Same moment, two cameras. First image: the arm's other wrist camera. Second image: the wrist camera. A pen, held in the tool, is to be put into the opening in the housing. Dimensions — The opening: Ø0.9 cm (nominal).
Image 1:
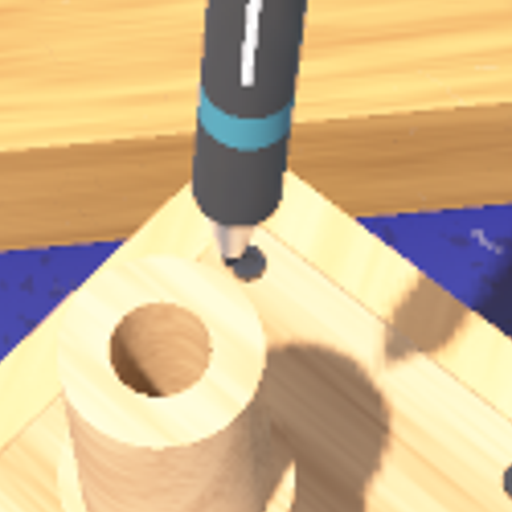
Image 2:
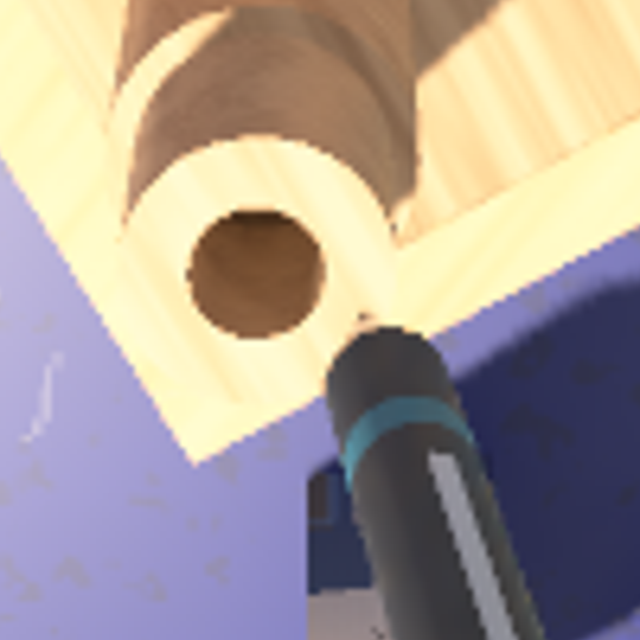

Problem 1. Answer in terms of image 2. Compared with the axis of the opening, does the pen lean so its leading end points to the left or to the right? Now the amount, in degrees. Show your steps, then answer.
Leading end at (364, 317)
30 mm back along its center line: (424, 505)
If it were straight, that would be at (368, 503)
The difference has a component of 55.8 px to the right
At about 18.07 px/mm, that's 55.8 / 18.07 = 3.1 mm
Its tail end leans asin(3.1 / 30) = 6° that way, so its leading end points to the left
Answer: 6° left
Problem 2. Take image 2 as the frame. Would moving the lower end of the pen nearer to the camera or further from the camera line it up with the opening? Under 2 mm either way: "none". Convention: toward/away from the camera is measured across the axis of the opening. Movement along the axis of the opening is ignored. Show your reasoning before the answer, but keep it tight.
Image 2: leading end at (364, 317), opening at (256, 273)
Image 1: leading end at (228, 265), opening at (160, 348)
Let g be the gap along the axis, d the offset away from image 2's camera, and s the offset to the right in image 2
s ≈ 6.9 mm
In image 2 it looks 2.5 mm out along the axis: 0.33 g + 0.94 d - 0.04 s = 2.5
In image 1 it looks 6.1 mm out along the axis: 0.48 g - 0.86 d + 0.16 s = 6.1
Solving: g = 9.6 mm, d = -0.4 mm
Answer: none
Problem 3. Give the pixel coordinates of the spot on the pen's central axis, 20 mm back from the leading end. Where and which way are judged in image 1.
(243, 129)
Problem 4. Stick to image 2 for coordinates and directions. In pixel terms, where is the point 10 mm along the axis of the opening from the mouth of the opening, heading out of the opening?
(253, 327)
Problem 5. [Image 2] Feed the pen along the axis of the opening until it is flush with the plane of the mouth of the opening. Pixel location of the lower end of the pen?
(362, 265)
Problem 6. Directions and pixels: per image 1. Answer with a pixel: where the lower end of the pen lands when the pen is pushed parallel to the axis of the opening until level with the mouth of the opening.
(233, 321)
